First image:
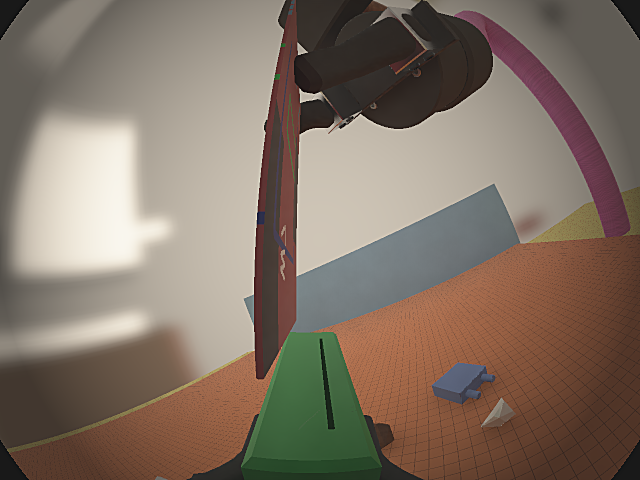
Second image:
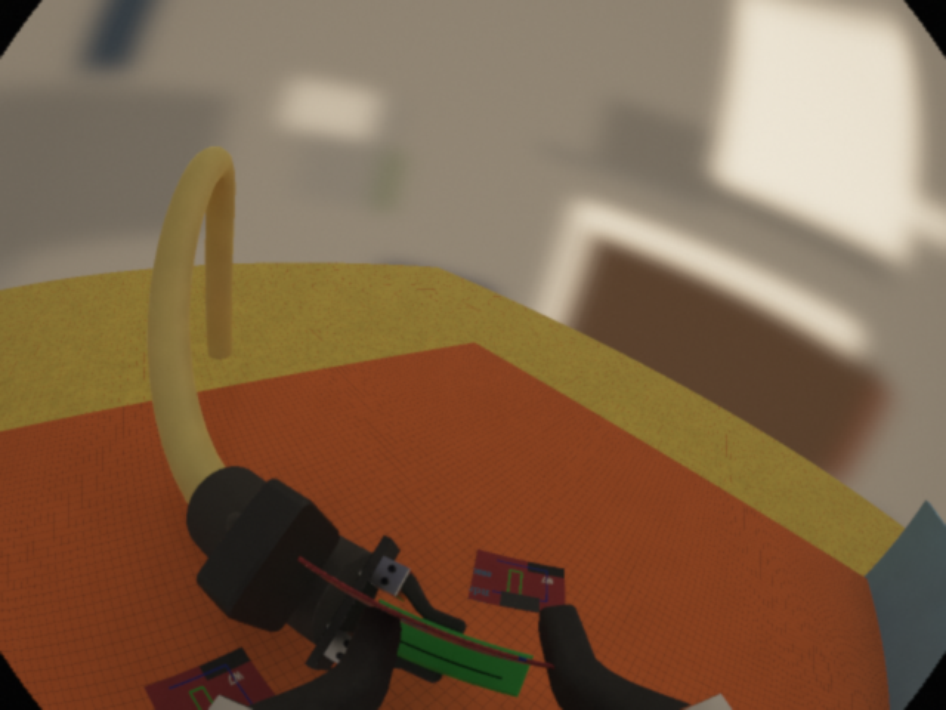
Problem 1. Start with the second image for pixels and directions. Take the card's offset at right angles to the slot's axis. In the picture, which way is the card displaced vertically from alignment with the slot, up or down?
Up
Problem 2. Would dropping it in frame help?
Yes
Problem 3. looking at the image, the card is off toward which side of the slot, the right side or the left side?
the left side
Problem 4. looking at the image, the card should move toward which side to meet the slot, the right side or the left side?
the right side
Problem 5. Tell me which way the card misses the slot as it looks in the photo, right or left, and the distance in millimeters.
Left, 8 millimeters
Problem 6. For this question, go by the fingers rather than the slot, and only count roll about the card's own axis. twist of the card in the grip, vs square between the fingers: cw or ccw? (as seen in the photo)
cw
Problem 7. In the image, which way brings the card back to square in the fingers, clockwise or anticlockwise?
anticlockwise
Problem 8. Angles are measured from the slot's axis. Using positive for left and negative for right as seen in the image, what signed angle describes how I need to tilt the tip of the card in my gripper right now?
-7°
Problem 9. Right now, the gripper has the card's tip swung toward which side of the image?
Left
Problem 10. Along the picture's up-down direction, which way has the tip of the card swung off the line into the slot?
Upward
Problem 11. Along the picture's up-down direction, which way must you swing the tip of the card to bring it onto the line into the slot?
Downward
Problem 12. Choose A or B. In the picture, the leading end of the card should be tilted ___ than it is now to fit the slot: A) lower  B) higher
A
